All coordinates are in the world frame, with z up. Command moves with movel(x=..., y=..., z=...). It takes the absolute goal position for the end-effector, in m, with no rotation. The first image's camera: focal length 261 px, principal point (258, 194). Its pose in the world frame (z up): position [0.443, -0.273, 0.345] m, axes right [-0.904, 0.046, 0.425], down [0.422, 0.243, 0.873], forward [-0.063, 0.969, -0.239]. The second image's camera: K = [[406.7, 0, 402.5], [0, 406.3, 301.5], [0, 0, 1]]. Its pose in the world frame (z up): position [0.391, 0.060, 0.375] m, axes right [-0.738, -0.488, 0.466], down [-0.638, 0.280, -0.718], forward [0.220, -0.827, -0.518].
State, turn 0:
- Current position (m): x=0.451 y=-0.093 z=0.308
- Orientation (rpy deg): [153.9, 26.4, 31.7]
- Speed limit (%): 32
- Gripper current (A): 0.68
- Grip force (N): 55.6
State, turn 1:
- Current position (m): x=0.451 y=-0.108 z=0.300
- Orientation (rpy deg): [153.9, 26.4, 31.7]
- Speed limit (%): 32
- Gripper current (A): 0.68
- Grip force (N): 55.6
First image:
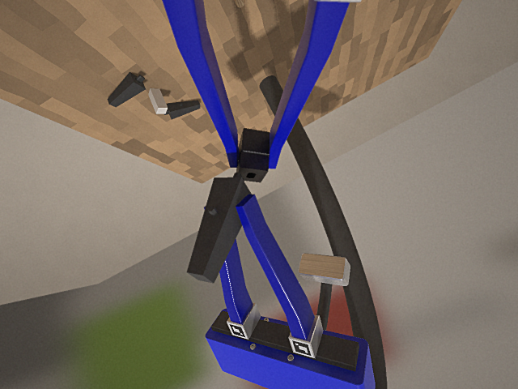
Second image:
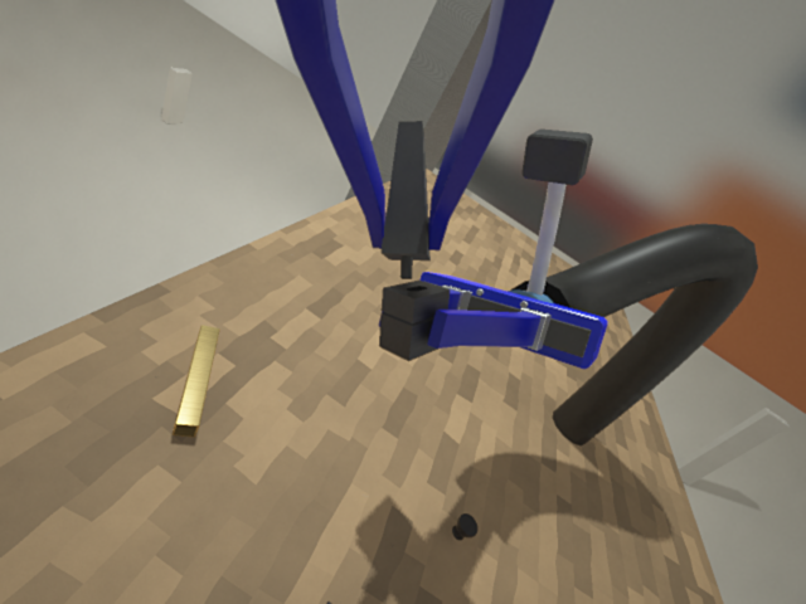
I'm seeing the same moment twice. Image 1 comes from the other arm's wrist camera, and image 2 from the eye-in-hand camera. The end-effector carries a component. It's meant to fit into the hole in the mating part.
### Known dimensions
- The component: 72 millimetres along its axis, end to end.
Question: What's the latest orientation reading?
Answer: [153.9, 26.4, 31.7]

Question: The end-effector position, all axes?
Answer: x=0.451 y=-0.108 z=0.300

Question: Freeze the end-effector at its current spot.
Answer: movel(x=0.451, y=-0.108, z=0.300)
